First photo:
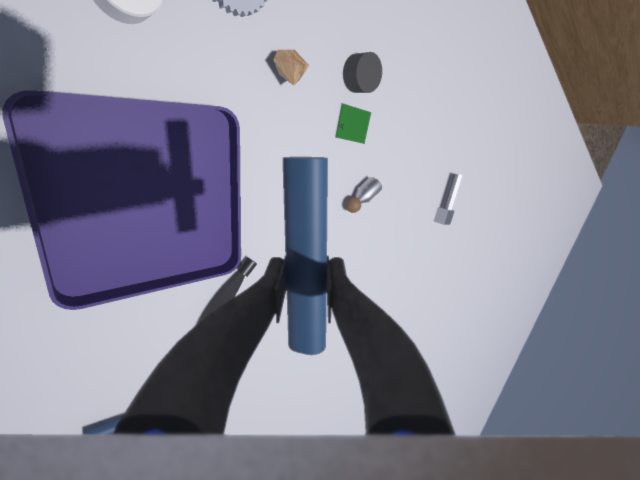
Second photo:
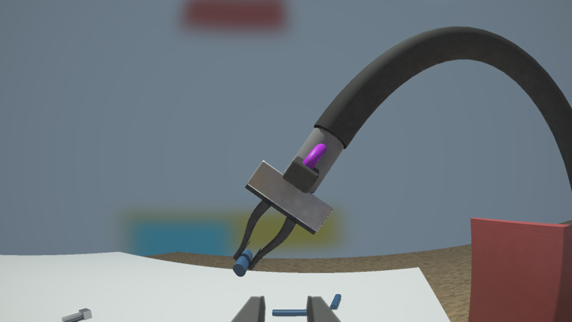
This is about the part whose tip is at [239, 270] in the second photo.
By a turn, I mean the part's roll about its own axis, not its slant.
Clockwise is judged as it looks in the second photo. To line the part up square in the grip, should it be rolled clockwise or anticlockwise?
Anticlockwise
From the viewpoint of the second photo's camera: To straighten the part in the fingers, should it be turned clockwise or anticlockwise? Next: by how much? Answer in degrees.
Anticlockwise, 19.3 deg
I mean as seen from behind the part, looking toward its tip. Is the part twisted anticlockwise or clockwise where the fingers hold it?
Anticlockwise
